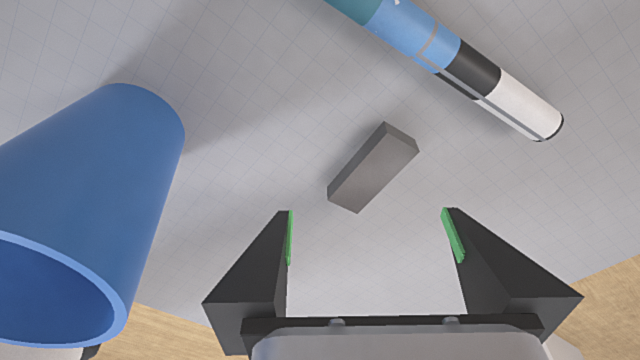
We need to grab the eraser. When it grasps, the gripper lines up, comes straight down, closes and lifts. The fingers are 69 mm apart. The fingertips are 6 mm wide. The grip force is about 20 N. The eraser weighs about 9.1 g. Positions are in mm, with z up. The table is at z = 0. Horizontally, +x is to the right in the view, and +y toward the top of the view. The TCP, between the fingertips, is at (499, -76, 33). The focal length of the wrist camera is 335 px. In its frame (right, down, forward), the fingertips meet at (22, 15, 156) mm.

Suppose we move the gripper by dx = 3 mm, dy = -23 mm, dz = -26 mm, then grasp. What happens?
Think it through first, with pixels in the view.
Open fingertips: (303, 209) and (424, 207)
Their height above the table: 7 mm
Way in: clear.
The fingers overlap it by 4 mm from their tips.
They meet a corner or a slope.
That's too steep for friction to hold.
Answer: It slips out as the fingers close.

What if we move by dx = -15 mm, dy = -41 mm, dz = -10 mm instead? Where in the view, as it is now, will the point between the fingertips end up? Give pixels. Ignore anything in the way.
(332, 250)

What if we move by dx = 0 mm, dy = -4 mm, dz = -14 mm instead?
(363, 198)

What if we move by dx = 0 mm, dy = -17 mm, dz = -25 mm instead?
(359, 201)

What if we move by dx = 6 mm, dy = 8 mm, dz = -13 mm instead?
(378, 180)

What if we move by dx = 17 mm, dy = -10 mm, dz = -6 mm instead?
(397, 217)

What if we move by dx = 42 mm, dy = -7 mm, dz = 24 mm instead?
(471, 264)

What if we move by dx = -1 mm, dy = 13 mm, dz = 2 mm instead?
(368, 194)
